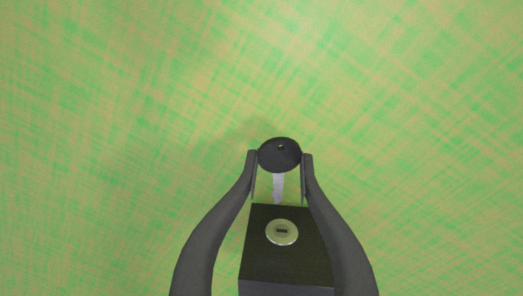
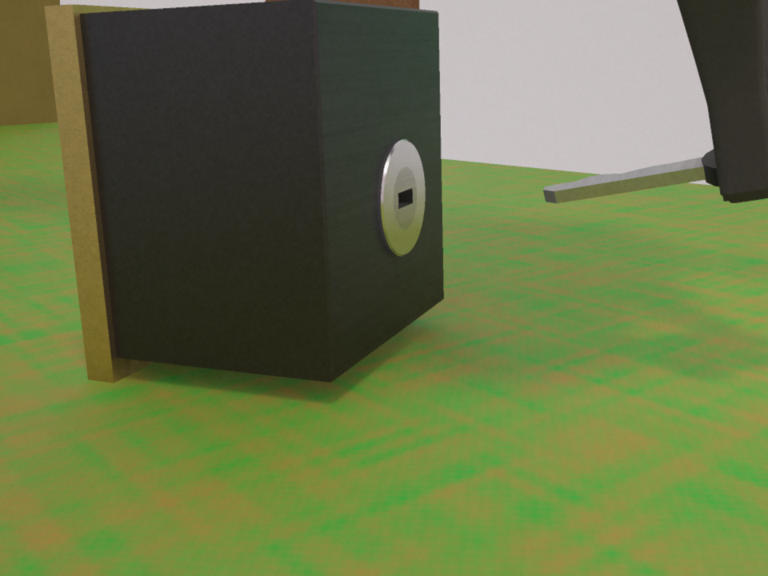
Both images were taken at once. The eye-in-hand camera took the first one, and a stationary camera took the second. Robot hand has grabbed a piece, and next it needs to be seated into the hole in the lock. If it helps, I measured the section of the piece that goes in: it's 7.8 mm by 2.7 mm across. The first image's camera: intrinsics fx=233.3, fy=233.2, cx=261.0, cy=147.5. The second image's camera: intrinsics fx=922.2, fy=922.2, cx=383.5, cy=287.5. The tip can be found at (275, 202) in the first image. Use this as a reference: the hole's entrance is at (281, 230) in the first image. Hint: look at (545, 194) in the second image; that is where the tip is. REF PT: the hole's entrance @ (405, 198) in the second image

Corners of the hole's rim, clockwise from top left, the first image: (276, 228), (287, 229), (287, 233), (276, 232)
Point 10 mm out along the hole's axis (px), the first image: (282, 221)
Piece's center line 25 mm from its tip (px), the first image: (277, 178)
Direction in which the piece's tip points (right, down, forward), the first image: [-0.01, 0.76, 0.65]
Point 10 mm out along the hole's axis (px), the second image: (448, 199)
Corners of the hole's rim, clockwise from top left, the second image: (397, 193), (412, 187), (412, 203), (398, 209)
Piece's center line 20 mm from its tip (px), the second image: (640, 178)
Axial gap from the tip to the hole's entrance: 29 mm
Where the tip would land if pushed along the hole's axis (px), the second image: (416, 190)
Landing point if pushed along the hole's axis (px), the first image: (273, 230)

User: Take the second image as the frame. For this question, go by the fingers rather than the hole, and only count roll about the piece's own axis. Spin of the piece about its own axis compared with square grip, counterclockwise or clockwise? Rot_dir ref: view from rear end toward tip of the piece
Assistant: Counterclockwise

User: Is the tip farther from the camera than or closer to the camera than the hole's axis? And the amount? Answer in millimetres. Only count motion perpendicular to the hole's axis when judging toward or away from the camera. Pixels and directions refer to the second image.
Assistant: 6 mm farther

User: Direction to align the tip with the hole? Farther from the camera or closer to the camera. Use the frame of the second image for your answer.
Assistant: Closer

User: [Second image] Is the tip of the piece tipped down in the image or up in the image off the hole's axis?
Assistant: Down

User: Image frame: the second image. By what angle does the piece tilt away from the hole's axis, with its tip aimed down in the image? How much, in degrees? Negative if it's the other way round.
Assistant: 10.6

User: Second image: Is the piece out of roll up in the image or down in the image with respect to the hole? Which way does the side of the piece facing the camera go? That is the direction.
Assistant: Down

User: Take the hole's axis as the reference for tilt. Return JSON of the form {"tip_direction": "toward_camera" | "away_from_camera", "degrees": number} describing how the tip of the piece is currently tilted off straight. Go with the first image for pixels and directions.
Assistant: {"tip_direction": "away_from_camera", "degrees": 10.8}
